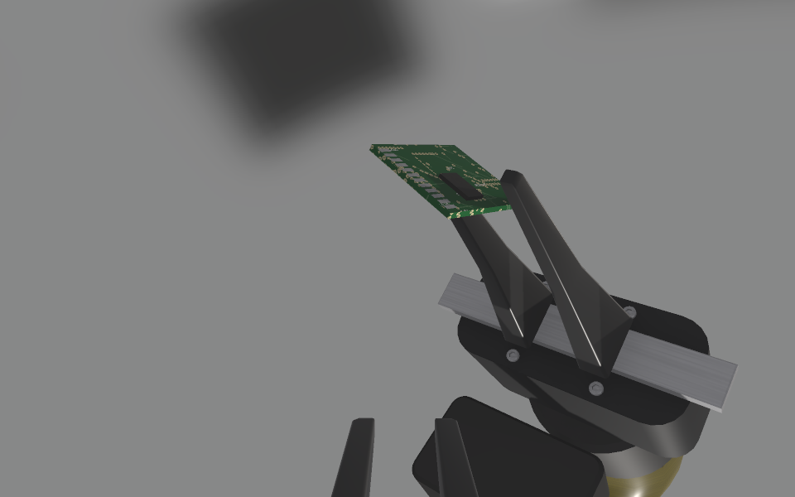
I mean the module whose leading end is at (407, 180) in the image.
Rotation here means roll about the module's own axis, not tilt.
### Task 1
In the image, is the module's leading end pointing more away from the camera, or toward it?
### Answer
Toward
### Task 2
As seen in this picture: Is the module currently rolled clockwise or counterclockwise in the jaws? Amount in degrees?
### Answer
25° clockwise
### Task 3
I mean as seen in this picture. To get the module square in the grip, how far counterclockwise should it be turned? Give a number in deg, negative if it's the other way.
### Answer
25
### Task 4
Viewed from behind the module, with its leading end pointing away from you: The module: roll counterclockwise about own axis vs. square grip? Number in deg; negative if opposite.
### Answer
25
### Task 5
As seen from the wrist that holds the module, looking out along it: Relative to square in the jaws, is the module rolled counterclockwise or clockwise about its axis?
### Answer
Counterclockwise
